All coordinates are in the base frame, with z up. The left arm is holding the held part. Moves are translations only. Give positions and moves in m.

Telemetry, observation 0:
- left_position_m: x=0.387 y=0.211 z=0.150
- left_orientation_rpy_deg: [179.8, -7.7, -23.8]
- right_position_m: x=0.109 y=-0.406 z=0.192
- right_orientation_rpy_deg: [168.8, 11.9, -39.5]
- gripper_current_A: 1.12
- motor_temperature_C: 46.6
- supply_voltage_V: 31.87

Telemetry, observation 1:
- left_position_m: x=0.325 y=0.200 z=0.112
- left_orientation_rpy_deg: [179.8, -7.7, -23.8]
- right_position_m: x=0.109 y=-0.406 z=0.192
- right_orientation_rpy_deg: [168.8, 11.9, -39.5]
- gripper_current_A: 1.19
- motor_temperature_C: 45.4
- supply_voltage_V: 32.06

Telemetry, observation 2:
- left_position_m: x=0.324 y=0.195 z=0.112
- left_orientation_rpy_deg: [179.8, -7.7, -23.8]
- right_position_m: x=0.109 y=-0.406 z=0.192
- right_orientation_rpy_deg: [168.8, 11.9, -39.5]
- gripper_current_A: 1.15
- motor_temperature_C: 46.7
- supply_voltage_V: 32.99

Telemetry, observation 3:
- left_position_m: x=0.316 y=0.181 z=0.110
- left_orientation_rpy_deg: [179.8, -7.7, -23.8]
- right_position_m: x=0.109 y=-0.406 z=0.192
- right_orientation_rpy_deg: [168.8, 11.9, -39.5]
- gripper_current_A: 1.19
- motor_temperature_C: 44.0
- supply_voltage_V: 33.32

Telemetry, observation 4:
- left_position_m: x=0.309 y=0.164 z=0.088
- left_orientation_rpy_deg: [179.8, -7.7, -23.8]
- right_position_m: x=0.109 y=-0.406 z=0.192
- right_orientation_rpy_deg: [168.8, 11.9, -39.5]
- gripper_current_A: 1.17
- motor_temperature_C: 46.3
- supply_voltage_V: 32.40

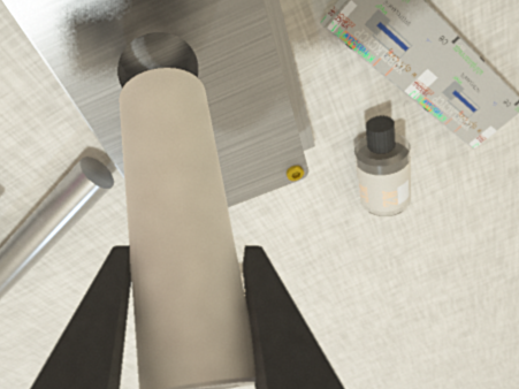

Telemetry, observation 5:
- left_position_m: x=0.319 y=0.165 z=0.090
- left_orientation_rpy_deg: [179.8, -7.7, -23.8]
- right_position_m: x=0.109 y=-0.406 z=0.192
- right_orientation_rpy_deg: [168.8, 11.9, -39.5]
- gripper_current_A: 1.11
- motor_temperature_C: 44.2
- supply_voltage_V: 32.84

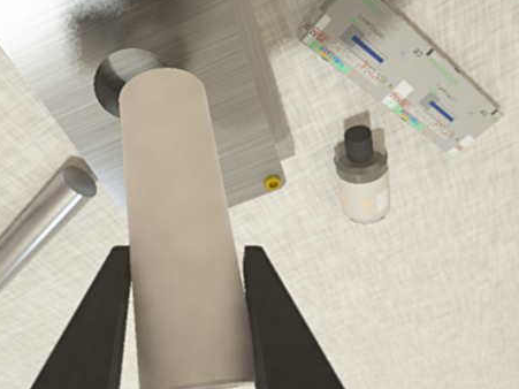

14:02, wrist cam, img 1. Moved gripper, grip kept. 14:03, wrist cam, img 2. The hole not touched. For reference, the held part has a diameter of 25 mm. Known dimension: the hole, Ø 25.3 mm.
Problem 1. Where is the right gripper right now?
x=0.109 y=-0.406 z=0.192
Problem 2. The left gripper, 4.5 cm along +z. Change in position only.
x=0.000 y=0.000 z=0.045
